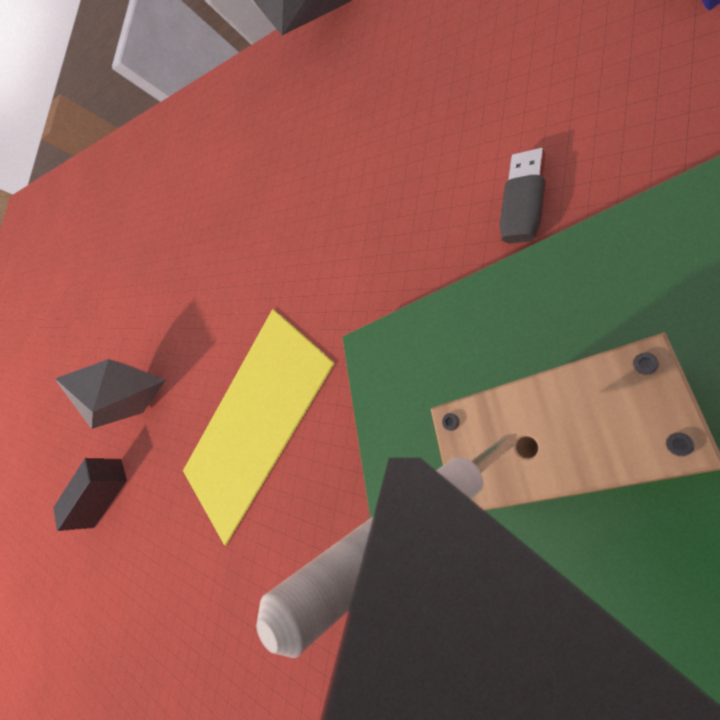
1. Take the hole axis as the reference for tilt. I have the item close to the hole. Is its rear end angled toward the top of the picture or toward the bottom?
Bottom

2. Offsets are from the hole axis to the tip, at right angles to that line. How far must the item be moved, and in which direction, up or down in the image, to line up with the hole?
2.5 mm down

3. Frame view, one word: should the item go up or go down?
down

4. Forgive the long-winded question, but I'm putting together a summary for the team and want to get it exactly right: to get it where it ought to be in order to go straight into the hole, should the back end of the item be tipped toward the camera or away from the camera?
Toward
